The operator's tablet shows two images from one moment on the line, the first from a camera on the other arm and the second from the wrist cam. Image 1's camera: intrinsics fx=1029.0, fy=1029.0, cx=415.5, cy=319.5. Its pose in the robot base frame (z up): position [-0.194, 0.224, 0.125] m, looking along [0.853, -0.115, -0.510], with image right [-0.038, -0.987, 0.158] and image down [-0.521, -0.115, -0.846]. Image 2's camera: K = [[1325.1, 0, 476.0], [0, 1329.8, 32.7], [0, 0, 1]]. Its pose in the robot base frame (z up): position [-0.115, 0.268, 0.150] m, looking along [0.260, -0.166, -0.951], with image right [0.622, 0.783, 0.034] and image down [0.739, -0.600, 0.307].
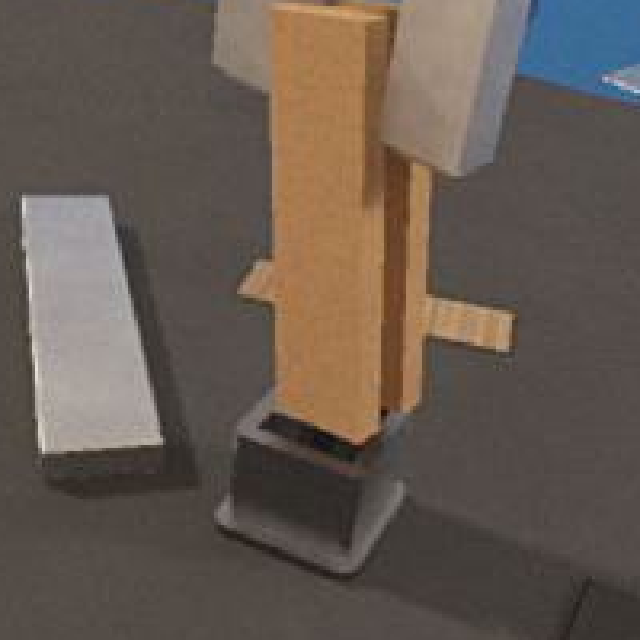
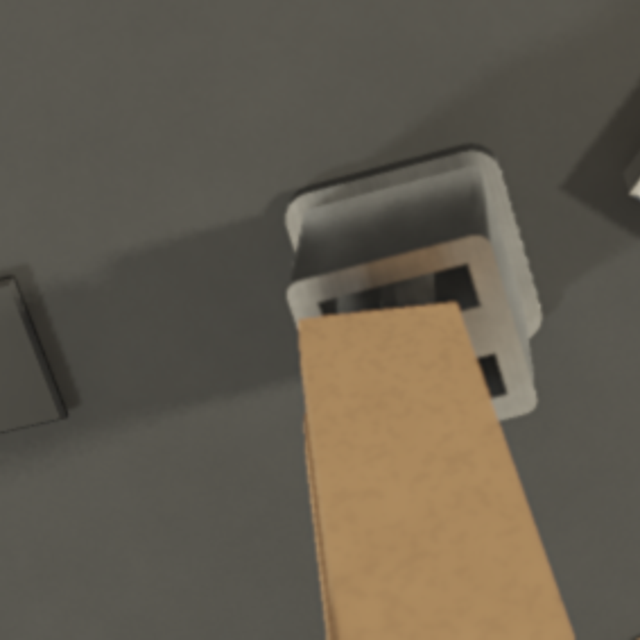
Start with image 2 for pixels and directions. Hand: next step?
Tilt the held peg's back end 9° to the left, pivoting on its tip. Roll it 15° anticlockwise, as seen from its back end. Move the held peg 3.5 mm to the right and 1.4 mm nearer to the camera. Then guide it straight in.

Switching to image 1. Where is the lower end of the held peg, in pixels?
(349, 405)

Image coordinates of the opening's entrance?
(325, 418)

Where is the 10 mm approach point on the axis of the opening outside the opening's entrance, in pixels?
(332, 369)

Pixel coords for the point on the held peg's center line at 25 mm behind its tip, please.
(351, 265)

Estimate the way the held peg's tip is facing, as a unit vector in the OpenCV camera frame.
[-0.04, 0.90, 0.43]

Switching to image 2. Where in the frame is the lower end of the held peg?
(380, 379)

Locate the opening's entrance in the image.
(414, 349)

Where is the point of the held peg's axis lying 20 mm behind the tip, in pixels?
(406, 498)

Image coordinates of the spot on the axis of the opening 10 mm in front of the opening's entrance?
(412, 400)

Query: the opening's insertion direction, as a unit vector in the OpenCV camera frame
[-0.03, -0.31, 0.95]

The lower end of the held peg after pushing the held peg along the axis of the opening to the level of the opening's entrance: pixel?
(381, 359)

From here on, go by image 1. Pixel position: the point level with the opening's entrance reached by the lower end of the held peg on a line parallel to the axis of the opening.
(346, 425)
